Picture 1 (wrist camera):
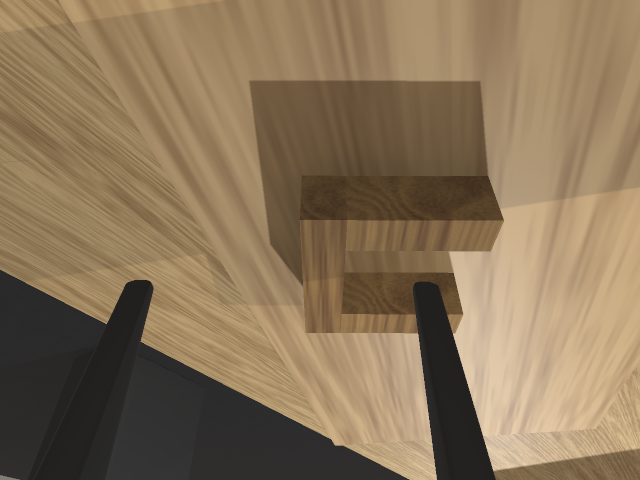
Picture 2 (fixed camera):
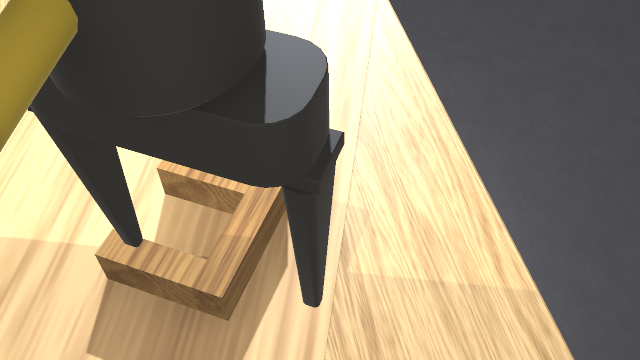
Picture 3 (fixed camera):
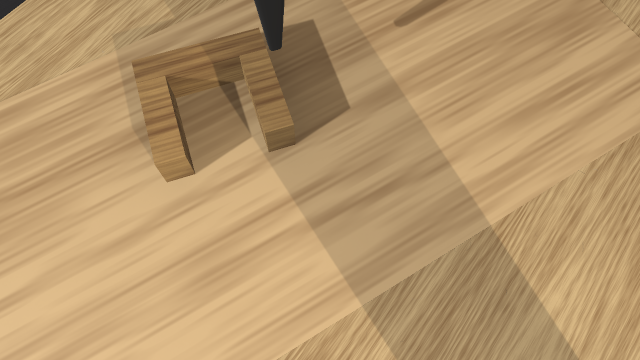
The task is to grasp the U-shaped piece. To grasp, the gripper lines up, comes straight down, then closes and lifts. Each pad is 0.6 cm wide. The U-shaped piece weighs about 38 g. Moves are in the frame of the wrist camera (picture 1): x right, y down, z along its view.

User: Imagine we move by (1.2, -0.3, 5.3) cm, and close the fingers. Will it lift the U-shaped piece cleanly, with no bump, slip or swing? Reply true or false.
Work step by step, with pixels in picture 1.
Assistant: Open fingertips: (230, 264) and (416, 265)
Their height above the table: 1.2 cm
Way in: clear.
The fingers overlap it by 1.0 cm from their tips.
Width at the pads: 1.5 cm
Once gripped, the pads press on it head-on.
Weight: about 38 g
Center of mass: (371, 263), 2.0 cm horizontally from the middle of where it's gripped
The pads can hold that.
Answer: true
